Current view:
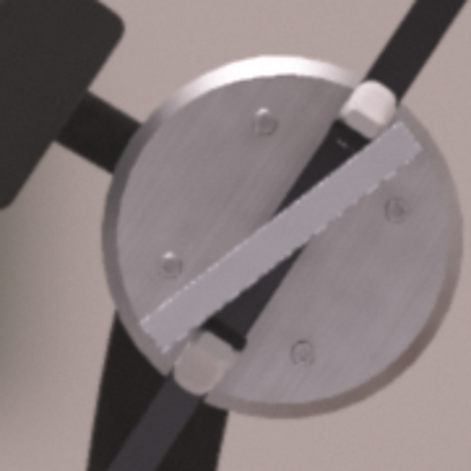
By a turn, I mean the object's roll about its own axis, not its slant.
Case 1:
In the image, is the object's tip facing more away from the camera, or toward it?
Toward
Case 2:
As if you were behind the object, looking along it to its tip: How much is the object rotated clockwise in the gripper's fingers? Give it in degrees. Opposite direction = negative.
-19
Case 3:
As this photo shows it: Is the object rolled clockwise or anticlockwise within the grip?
Clockwise
